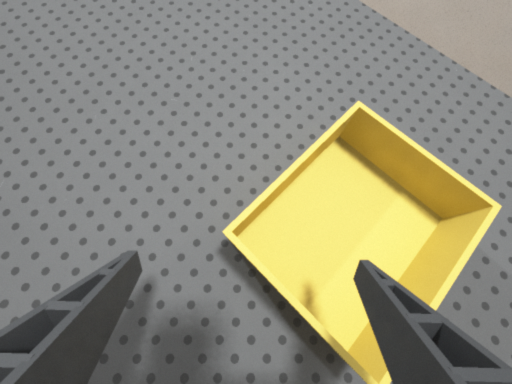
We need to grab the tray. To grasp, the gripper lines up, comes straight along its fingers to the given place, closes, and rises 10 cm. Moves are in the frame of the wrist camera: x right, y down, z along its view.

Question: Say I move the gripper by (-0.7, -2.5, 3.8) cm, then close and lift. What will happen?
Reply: It swings in the fingers, since they grip too far from its center of mass.

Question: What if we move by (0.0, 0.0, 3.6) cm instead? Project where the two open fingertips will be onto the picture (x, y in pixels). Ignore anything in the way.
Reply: (168, 243) and (331, 250)

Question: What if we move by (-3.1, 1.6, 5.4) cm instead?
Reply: (137, 259) and (282, 265)

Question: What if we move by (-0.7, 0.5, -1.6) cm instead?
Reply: (105, 284) and (357, 293)

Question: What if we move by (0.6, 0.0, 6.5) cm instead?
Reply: (190, 235) and (326, 240)

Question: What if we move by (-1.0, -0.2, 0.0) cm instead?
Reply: (119, 256) and (335, 264)

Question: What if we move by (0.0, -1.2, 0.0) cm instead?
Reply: (140, 236) and (356, 245)

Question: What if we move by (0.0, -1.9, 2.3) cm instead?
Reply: (160, 217) and (339, 224)

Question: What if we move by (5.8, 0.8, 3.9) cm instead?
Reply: (256, 254) and (415, 260)
